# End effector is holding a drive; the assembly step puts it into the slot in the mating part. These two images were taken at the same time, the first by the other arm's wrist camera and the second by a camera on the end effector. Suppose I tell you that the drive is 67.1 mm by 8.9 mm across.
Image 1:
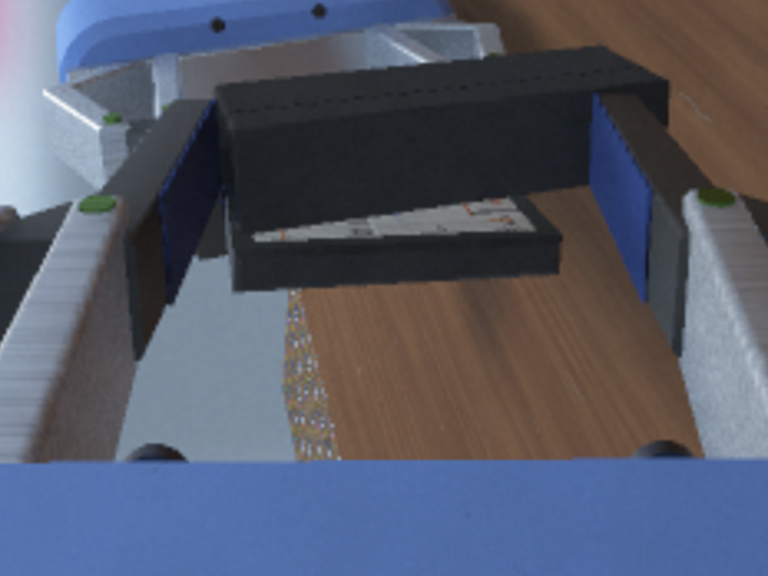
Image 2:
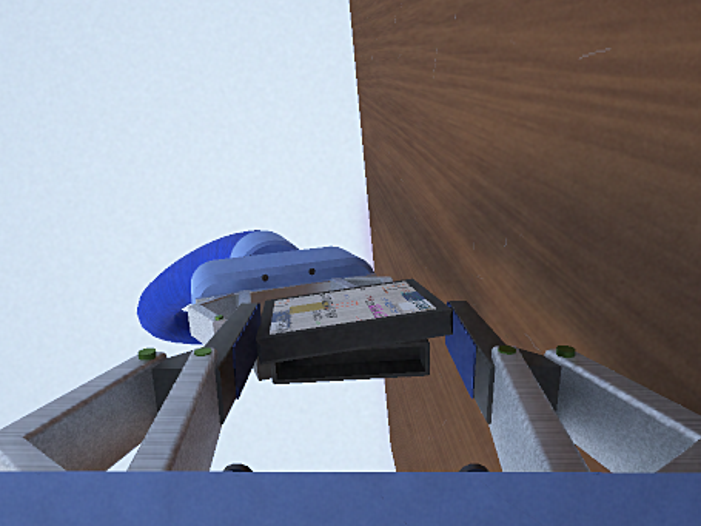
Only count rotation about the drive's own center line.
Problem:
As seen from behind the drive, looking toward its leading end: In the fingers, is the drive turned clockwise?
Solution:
No
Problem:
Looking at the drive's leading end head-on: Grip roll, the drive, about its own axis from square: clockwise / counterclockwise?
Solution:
Clockwise
